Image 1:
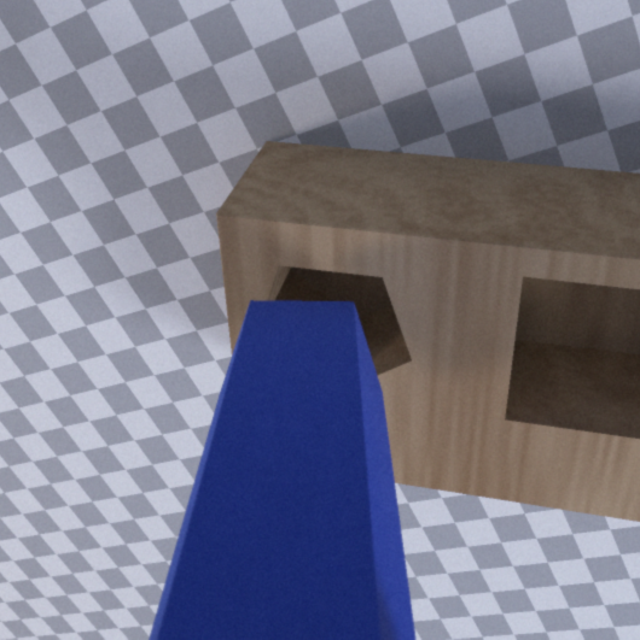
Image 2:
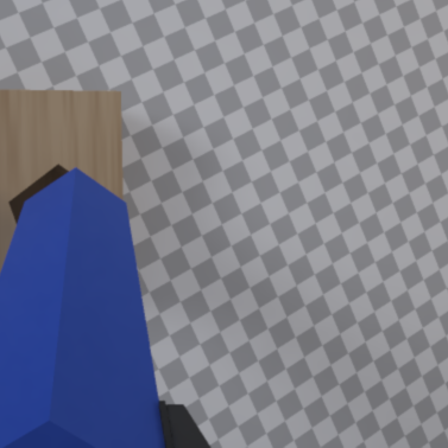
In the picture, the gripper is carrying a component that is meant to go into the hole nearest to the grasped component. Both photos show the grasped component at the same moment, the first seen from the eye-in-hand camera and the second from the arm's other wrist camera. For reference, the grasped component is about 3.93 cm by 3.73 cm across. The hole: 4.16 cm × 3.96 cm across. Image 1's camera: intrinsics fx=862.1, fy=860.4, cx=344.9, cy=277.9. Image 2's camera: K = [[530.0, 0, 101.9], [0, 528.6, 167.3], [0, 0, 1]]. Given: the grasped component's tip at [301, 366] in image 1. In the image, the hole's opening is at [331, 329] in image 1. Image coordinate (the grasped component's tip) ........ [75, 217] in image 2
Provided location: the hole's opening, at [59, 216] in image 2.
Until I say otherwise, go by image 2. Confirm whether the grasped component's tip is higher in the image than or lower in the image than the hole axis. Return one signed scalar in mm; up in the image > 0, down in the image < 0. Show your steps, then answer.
Leading end at [75, 217], hole at [59, 216]
Gap along the axis ≈ 14.8 mm
Pushed straight in, it lands at [68, 213]
Its miss has a component of 2.0 px up in the image
Scale that way ≈ 2.39 px/mm
Offset = 2.0 / 2.39 = 0.8 mm
So: 0.8

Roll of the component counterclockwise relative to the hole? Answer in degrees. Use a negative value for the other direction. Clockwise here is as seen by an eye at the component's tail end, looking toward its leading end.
0

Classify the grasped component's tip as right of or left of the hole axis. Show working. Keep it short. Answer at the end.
Leading end at [75, 217], hole at [59, 216]
Gap along the axis ≈ 14.8 mm
Pushed straight in, it lands at [68, 213]
Its miss has a component of 9.1 px right
Scale that way ≈ 2.37 px/mm
Offset = 9.1 / 2.37 = 3.8 mm
So: Right

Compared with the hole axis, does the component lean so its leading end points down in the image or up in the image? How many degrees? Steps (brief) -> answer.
Leading end at [75, 217]
50 mm back along its center line: [70, 281]
If it were straight, that would be at [109, 233]
The difference has a component of 48.7 px down in the image
At about 3.33 px/mm, that's 48.7 / 3.33 = 14.6 mm
Its tail end leans asin(14.6 / 50) = 17° that way, so its leading end points up in the image
So: Up, 17°
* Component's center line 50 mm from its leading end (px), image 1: [293, 473]
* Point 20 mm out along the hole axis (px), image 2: [68, 221]
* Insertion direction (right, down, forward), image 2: [-0.25, -0.01, 0.97]
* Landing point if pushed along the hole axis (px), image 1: [316, 329]
